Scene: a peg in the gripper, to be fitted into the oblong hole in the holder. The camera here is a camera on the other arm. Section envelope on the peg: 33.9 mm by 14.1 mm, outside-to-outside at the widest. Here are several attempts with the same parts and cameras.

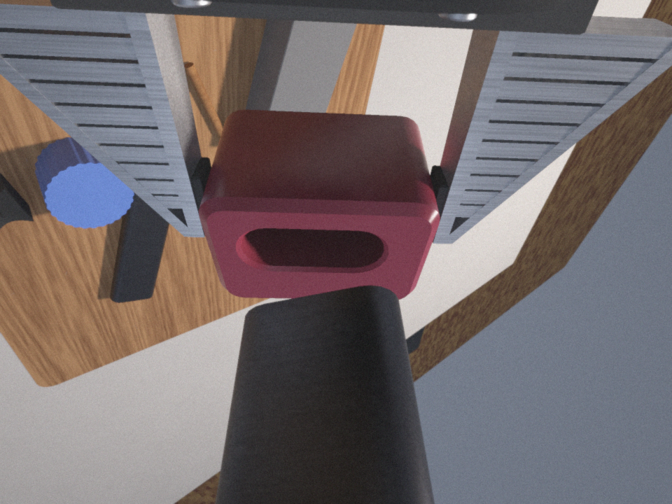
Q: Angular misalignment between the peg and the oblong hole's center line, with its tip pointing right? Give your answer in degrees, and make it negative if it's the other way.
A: -1
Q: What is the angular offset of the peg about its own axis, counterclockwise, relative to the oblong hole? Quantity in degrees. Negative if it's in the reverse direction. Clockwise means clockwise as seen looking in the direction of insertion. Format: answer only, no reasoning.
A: 17
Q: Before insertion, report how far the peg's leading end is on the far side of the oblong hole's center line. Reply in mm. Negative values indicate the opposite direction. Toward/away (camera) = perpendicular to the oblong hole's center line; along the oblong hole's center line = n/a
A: 1.3
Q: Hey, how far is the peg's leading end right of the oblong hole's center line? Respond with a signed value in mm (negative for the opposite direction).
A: 2.2
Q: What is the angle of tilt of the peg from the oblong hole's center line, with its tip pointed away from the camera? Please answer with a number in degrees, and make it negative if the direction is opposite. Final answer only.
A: 6
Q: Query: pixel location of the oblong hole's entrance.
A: (312, 252)

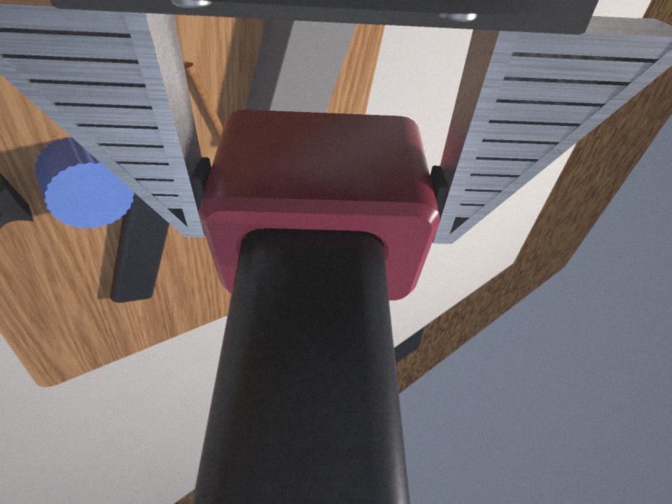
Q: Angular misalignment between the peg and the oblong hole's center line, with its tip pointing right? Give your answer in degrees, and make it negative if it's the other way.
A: 0
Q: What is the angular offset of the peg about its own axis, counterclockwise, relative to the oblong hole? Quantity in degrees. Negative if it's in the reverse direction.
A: 0
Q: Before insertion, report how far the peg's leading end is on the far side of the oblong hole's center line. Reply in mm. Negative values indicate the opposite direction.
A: 0.0
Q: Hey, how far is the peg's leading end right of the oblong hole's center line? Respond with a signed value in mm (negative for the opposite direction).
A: 0.0
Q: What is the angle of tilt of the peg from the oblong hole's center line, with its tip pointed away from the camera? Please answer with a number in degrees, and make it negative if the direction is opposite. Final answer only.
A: 0
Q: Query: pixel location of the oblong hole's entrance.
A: (312, 252)

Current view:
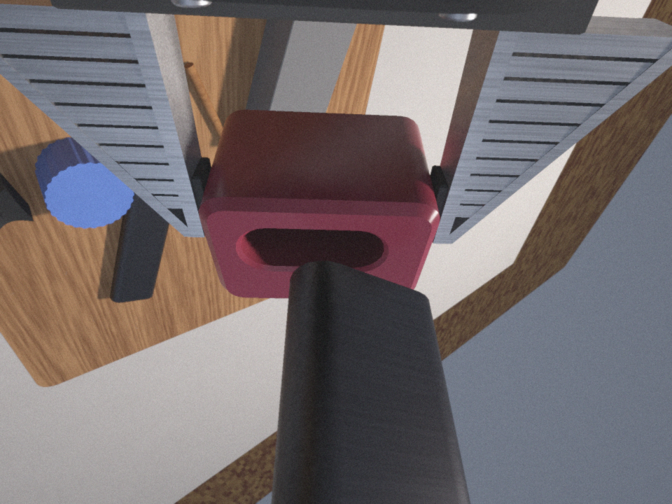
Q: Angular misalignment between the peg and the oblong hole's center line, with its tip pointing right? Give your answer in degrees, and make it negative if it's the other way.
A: 0
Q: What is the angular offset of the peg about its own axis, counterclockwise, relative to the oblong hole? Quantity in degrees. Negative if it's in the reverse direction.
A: -26
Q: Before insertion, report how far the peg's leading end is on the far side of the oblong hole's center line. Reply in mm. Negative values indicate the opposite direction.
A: 1.4
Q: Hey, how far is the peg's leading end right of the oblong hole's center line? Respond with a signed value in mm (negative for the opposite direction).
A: 11.4
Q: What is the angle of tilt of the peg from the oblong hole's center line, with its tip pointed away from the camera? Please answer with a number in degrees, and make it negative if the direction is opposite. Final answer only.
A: 3
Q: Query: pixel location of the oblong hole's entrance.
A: (312, 252)

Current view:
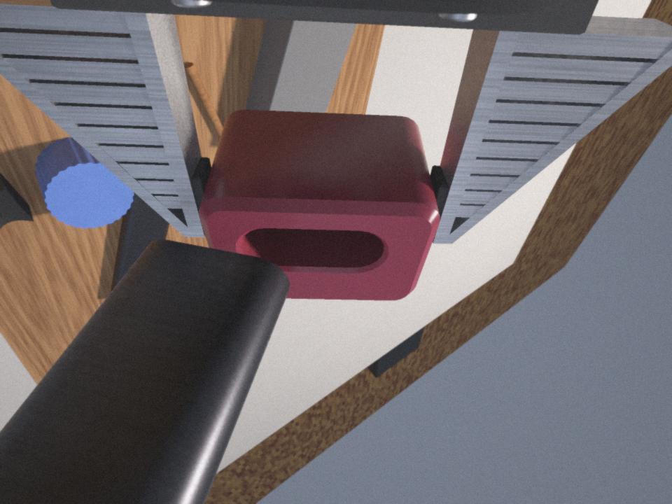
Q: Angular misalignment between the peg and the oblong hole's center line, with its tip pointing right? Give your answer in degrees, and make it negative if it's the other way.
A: 14
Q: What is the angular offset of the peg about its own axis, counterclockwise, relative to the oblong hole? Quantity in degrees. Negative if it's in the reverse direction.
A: 2
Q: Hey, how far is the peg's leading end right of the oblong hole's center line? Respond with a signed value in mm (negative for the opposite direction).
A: -20.9
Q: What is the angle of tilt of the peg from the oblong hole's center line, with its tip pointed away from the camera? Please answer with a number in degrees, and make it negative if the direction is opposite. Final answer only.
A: 3
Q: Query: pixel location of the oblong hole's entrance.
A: (312, 252)
